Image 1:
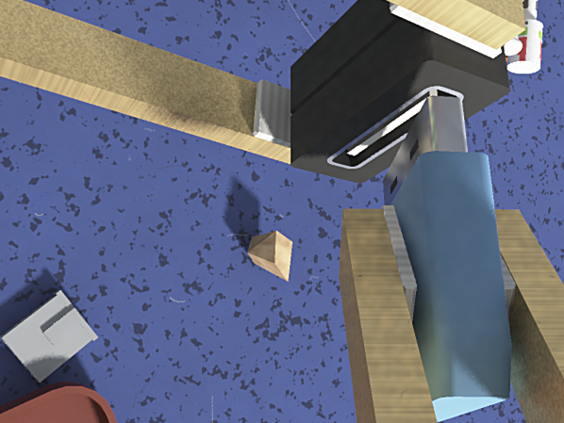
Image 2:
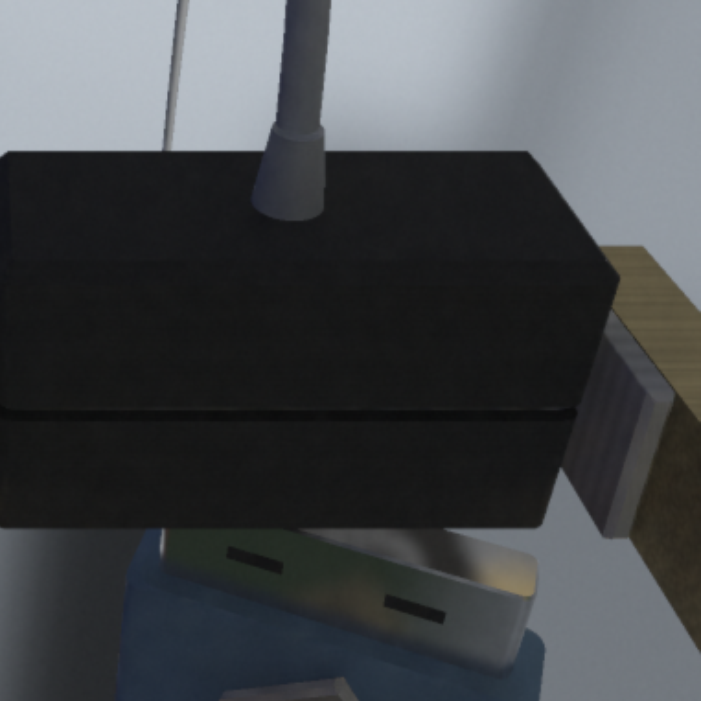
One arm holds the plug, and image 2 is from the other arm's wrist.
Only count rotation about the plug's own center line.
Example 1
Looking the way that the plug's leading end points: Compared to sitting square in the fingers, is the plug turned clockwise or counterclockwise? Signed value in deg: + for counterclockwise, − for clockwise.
-4

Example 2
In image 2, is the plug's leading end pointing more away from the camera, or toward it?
toward

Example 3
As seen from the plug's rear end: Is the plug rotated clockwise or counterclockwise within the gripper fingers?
clockwise

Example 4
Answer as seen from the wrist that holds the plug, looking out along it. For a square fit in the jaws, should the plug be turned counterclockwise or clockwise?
counterclockwise
